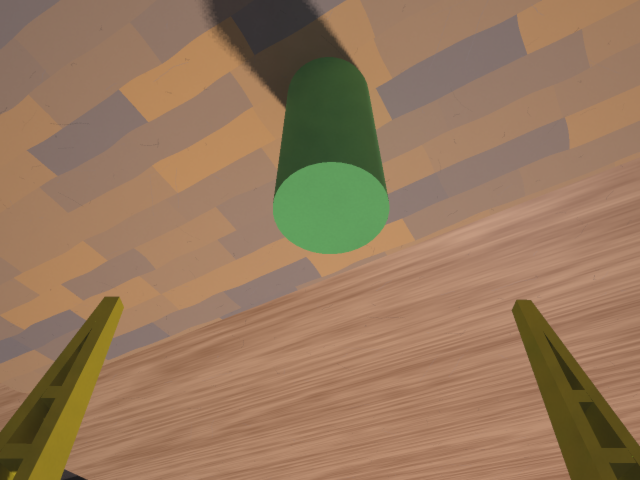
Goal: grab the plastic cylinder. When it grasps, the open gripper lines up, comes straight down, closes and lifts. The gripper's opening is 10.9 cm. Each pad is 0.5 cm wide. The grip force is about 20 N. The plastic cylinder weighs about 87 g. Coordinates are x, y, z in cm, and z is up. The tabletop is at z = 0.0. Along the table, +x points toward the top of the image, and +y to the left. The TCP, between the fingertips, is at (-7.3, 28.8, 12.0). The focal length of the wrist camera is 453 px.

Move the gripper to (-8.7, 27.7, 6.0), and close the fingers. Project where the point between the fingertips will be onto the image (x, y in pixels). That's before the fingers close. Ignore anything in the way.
(344, 209)

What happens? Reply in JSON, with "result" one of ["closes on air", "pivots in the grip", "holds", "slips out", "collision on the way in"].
{"result": "slips out"}
